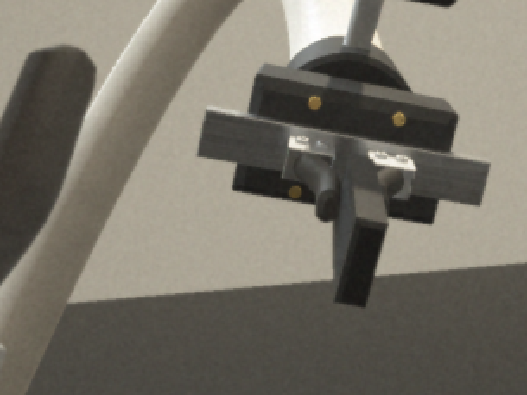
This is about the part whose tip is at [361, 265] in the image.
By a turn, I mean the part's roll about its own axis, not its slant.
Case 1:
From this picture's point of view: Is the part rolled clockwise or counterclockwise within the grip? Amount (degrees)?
clockwise, 2 degrees
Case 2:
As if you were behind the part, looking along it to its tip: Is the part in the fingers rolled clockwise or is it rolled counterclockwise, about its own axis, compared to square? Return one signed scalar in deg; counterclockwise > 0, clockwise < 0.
+2
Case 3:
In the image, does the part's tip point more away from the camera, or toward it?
toward
